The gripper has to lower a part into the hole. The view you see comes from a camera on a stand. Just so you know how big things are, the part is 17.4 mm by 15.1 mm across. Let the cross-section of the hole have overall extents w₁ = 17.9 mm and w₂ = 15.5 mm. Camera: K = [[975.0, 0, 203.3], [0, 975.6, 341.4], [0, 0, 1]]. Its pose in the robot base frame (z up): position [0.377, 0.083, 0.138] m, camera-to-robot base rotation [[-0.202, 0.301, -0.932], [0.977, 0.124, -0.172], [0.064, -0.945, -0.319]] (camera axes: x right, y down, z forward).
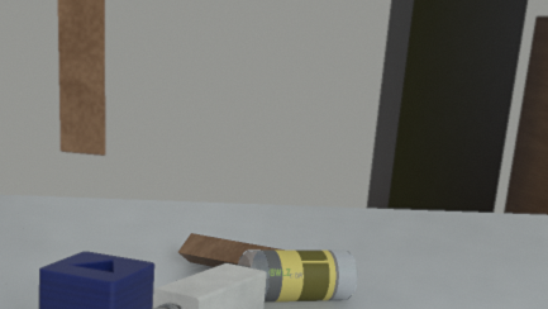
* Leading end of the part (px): [90, 152]
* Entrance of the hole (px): [98, 265]
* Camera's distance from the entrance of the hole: 34.9 cm
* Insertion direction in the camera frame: [-0.06, 0.95, 0.32]
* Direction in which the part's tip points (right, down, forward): [-0.03, 0.95, 0.32]
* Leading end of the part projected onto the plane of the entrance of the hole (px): [87, 263]
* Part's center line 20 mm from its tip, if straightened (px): [91, 92]
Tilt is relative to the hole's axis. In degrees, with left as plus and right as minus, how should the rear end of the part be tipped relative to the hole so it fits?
-2°
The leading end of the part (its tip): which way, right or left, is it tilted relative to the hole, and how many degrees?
Right, 2°
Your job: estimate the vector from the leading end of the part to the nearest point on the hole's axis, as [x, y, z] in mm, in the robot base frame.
[0.9, 4.5, 0.0]
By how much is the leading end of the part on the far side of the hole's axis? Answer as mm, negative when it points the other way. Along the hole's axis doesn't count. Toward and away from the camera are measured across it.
2.2
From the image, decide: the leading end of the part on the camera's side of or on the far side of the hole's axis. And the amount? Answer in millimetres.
2.2 mm to the far side
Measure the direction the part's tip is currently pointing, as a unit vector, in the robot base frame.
[-0.01, 0.03, -1.00]
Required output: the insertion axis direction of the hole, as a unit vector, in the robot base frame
[0.00, 0.00, -1.00]
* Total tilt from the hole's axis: 2°
